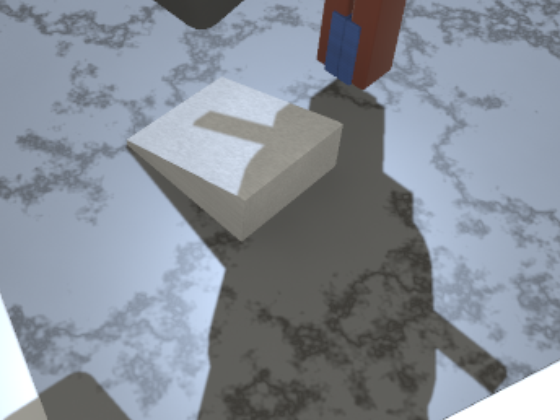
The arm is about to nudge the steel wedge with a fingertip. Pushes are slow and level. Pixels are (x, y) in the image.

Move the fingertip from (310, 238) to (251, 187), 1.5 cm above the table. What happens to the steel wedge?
It slides, and turns clockwise by about 10° (seen from above).
